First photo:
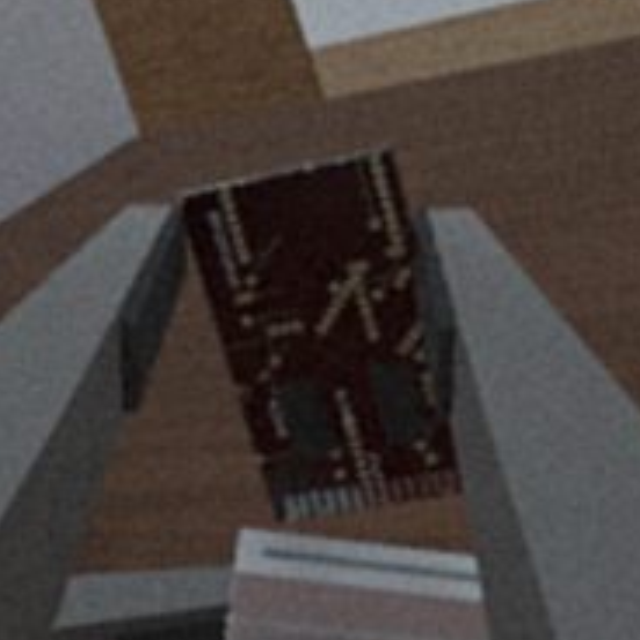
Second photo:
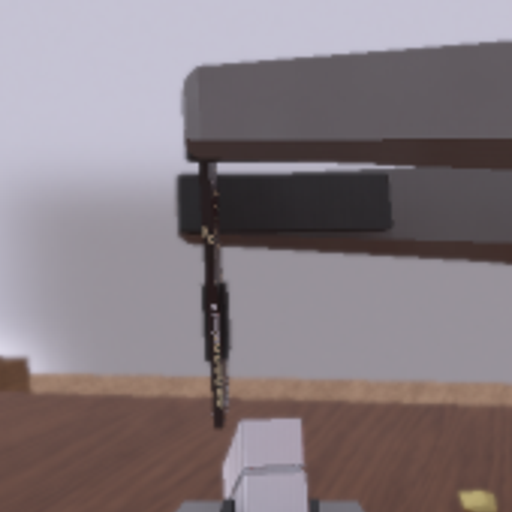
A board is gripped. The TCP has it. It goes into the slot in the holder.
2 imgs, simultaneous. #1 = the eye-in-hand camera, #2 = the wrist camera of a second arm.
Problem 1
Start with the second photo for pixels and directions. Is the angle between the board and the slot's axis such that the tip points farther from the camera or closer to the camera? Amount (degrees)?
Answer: 23° farther
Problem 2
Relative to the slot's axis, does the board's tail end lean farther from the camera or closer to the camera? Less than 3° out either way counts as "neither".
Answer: Closer
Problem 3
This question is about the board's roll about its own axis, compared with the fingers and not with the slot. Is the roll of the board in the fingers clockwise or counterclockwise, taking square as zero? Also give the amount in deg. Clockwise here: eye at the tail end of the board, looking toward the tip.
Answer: 7° clockwise
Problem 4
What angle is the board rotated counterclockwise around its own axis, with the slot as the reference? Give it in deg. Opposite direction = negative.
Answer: -7
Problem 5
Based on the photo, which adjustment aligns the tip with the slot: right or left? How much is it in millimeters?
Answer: 5.7 mm right
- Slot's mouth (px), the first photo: [373, 565]
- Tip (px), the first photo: [378, 504]
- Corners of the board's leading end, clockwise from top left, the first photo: [278, 517], [482, 484], [482, 490], [276, 524]
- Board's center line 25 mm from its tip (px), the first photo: [333, 350]
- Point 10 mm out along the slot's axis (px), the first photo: [383, 503]
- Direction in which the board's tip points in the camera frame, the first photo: [0.26, 0.95, 0.18]
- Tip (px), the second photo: [222, 412]
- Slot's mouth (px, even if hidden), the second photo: [257, 445]
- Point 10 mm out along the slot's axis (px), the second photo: [254, 388]
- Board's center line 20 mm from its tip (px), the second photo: [215, 294]
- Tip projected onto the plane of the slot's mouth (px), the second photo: [224, 447]
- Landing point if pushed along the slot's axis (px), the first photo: [372, 540]
